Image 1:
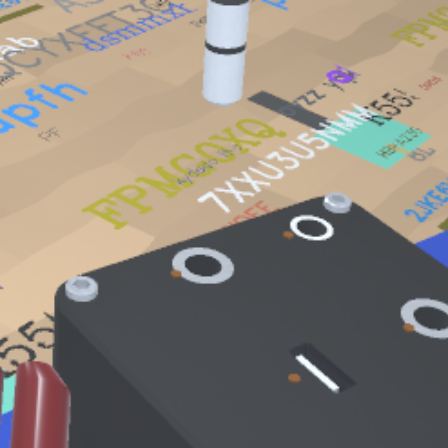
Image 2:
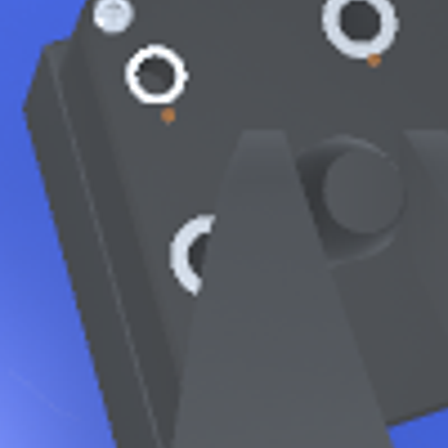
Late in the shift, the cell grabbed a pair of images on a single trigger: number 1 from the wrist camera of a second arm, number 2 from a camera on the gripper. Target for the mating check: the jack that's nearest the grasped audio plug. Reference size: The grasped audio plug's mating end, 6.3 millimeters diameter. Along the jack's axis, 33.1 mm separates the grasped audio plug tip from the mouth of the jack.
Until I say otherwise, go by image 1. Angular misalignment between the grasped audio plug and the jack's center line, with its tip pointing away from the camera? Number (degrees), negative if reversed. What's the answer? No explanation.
1
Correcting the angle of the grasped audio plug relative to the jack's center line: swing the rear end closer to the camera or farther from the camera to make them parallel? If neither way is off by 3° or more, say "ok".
ok
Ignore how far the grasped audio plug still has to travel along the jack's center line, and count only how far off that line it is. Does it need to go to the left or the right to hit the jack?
right
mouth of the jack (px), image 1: [203, 265]
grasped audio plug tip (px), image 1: [221, 99]
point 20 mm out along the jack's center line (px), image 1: [217, 169]
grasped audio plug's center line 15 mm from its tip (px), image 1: [228, 7]
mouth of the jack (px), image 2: [210, 256]
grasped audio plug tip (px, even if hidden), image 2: [259, 231]
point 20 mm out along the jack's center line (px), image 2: [237, 236]
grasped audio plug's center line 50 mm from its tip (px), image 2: [358, 193]
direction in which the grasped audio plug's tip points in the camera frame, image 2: [-0.15, 0.28, 0.95]
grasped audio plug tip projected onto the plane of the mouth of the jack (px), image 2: [212, 265]
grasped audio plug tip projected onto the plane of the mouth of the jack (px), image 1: [196, 267]
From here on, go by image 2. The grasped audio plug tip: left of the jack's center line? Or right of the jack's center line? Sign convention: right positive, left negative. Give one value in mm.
0.3
